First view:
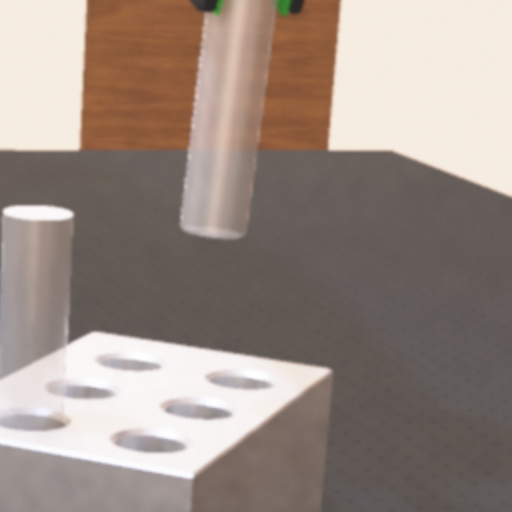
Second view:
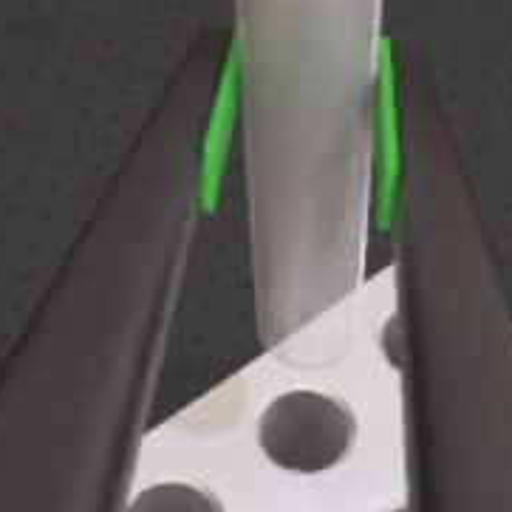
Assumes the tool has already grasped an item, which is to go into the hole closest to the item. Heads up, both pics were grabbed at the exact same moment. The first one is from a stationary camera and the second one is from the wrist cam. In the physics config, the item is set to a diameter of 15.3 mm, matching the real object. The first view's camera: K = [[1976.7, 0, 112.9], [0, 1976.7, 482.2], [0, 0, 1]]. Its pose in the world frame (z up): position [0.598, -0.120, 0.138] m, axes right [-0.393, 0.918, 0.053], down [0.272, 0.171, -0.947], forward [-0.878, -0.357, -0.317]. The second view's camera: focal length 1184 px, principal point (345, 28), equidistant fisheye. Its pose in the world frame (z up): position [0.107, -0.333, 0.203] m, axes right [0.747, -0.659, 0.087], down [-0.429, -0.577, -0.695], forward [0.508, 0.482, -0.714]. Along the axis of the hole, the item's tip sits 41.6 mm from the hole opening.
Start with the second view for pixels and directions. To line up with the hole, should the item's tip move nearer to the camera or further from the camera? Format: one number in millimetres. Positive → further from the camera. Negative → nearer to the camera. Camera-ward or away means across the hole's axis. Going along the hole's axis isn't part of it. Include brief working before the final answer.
The second view: lower end at (308, 326), hole at (304, 427)
The first view: lower end at (212, 232), hole at (199, 408)
Let g be the gap along the axis, d the offset away from the second view's camera, and s the offset to the right in the second view
s ≈ -1.5 mm
In the second view it looks 15.1 mm out along the axis: 0.42 g + 0.91 d + 0.01 s = 15.1
In the first view it looks 40.8 mm out along the axis: 0.96 g - 0.26 d - 0.11 s = 40.8
Solving: g = 41.6 mm, d = -2.6 mm
Answer: 2.6
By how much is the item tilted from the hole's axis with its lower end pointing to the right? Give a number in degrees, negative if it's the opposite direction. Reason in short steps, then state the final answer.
Lower end at (308, 326)
50 mm back along its center line: (308, 110)
If it were straight, that would be at (335, 112)
The difference has a component of 27.3 px to the left
At about 8.64 px/mm, that's 27.3 / 8.64 = 3.2 mm
Its upper end leans asin(3.2 / 50) = 4° that way, so its lower end points to the right
Answer: 4
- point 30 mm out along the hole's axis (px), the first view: (207, 284)
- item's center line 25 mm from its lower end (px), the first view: (226, 123)
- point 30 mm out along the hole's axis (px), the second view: (315, 349)
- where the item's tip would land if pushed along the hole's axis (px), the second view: (294, 439)
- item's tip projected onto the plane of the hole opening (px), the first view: (200, 404)
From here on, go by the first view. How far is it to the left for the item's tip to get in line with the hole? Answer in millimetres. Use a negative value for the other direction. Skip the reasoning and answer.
0.3
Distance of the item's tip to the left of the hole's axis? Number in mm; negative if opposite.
-0.3
